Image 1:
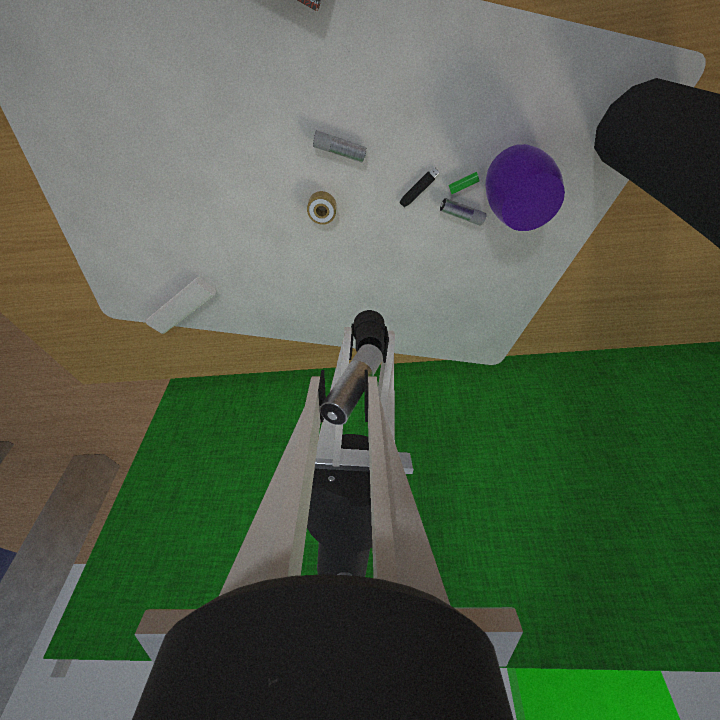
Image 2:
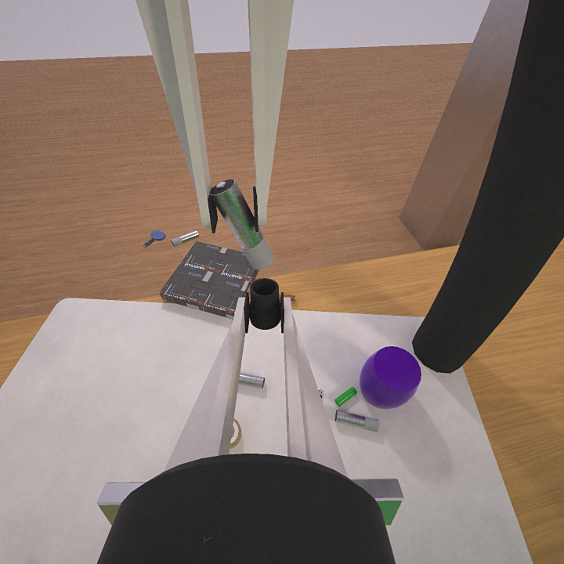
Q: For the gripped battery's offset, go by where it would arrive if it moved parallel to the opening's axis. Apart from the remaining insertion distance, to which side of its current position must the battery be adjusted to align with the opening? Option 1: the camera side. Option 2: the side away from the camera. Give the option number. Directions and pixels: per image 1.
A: 2
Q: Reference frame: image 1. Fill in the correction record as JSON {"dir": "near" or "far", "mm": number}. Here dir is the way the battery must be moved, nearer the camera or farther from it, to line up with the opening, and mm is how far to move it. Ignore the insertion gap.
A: {"dir": "far", "mm": 5.5}
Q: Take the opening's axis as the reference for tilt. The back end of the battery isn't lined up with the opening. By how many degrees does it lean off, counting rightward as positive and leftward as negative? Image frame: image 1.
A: -22°
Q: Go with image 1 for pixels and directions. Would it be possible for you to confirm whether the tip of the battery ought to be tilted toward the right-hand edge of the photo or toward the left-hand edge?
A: It ought to be tilted toward the left-hand edge.
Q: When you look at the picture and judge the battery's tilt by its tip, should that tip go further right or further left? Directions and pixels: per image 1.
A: The tip should go further left.
